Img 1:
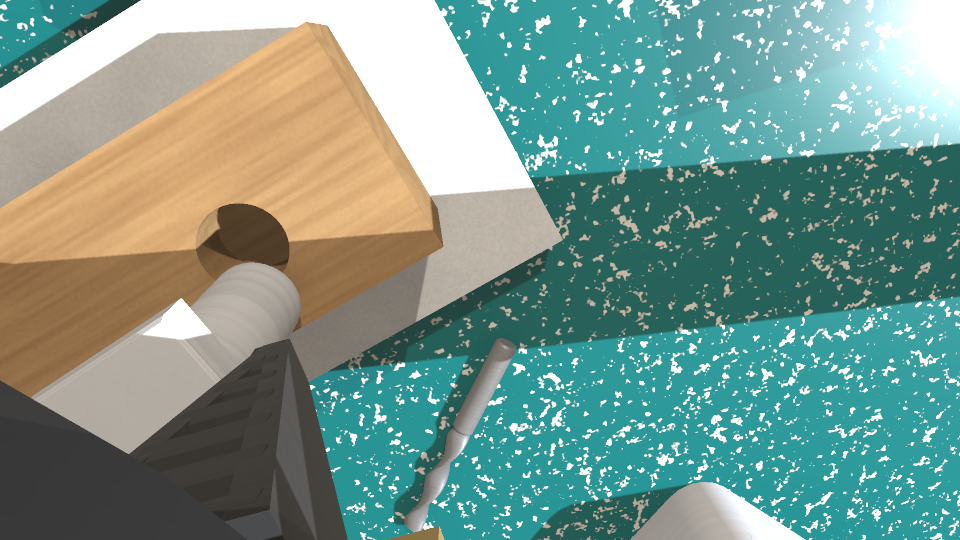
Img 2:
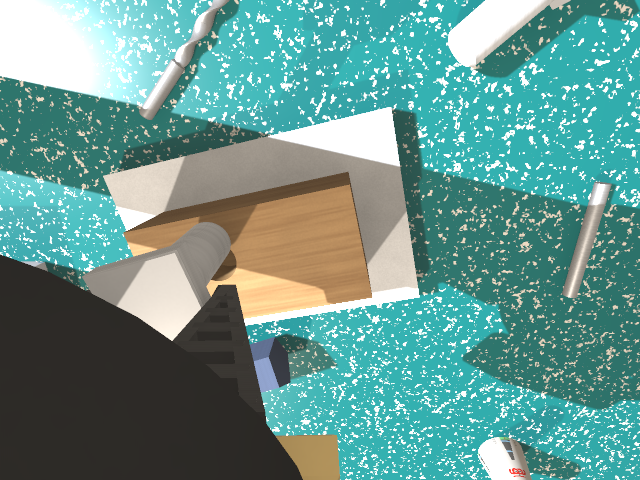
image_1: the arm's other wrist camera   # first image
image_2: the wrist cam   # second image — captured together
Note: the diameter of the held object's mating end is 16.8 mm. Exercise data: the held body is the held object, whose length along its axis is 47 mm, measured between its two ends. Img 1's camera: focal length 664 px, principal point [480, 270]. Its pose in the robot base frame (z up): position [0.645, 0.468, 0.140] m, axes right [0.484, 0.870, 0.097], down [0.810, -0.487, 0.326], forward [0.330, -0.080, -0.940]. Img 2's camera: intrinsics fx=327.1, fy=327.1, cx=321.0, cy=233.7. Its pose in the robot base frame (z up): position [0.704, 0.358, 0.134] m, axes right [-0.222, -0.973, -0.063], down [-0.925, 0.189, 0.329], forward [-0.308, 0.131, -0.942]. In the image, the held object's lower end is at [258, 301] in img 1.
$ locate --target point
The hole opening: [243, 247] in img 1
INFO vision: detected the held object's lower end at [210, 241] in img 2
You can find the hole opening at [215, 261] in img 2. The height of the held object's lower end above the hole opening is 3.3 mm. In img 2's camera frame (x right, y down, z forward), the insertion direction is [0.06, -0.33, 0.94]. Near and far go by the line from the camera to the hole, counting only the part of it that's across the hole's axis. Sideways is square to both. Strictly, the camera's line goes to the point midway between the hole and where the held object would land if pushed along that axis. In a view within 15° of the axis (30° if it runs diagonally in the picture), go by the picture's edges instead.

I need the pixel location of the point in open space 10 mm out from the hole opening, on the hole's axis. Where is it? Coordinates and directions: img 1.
[229, 264]

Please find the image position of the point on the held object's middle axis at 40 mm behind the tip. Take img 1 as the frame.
[176, 412]

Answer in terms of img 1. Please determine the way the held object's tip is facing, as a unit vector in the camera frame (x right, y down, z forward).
[-0.03, -0.34, 0.94]

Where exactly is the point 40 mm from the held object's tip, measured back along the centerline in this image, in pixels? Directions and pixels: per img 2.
[164, 293]

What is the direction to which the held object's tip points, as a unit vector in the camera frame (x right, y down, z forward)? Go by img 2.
[0.00, -0.34, 0.94]

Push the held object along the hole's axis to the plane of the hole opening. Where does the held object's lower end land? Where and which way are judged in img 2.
[213, 238]

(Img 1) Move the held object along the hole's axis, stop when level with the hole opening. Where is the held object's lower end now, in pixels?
[262, 294]

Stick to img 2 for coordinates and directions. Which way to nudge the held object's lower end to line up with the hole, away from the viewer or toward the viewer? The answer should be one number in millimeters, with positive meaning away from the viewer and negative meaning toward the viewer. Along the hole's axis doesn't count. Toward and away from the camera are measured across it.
7.3

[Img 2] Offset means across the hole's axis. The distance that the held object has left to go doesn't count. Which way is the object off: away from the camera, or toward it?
toward

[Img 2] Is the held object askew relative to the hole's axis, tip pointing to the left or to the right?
Left
